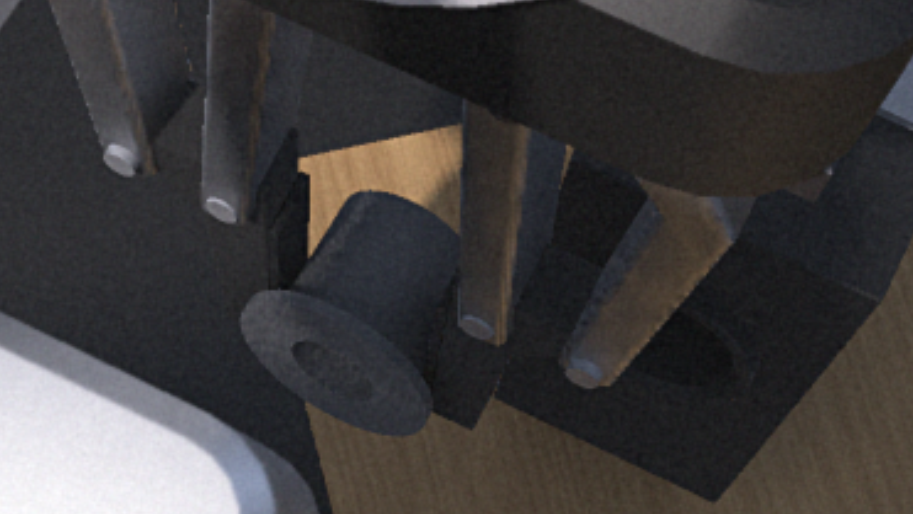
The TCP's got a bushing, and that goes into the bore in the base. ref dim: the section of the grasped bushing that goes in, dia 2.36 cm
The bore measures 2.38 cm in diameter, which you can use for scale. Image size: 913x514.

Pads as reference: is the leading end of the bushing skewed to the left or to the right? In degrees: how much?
Right, 4°
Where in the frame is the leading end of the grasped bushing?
(409,244)
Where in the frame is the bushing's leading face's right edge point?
(476,283)
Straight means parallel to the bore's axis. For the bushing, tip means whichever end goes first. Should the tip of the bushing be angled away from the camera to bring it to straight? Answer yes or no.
no
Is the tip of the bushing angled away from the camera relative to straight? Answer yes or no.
yes
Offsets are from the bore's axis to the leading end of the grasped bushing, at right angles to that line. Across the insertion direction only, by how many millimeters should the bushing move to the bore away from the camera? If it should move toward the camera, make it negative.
-4.7 mm
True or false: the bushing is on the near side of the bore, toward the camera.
False
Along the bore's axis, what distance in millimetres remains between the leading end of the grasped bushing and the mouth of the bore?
0.8 mm
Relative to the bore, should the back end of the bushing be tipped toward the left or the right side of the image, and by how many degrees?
Toward the right side, 3 degrees
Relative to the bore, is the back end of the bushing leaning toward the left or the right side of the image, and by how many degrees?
Toward the left side, 3 degrees
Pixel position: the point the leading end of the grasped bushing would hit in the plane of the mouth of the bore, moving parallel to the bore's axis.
(412,240)
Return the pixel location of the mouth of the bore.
(653,347)
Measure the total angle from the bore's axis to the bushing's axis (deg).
3°
